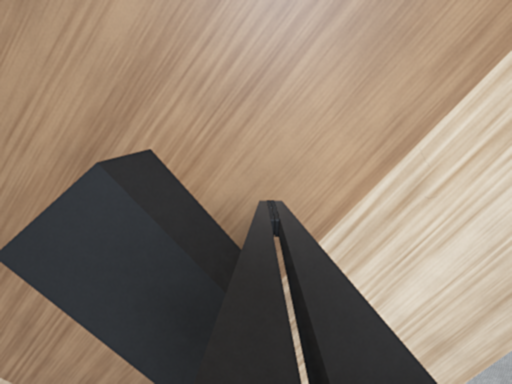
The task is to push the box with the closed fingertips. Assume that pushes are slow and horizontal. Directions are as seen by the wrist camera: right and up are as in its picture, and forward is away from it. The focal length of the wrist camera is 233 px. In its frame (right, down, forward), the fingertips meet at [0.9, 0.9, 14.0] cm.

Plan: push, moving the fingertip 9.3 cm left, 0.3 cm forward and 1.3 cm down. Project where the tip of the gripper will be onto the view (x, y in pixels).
[118, 227]

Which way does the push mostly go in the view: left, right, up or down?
left

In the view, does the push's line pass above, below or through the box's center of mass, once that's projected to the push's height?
Above it

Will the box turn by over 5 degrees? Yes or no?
Yes
